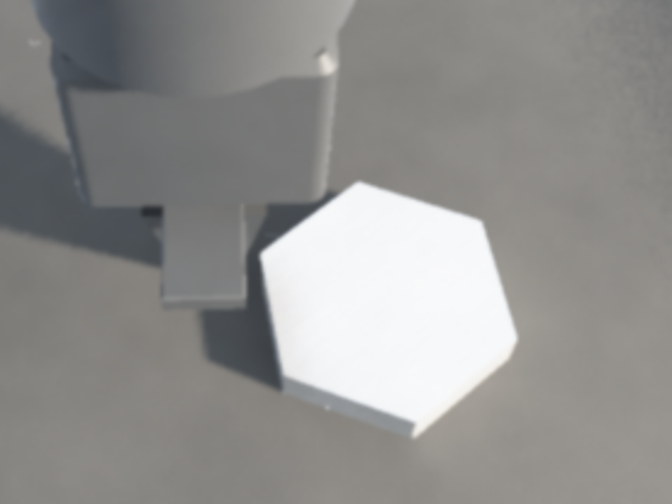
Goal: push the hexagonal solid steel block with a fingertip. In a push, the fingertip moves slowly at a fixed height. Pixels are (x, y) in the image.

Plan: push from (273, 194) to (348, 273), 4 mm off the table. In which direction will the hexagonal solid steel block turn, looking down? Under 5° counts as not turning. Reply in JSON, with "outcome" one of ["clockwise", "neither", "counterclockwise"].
{"outcome": "neither"}
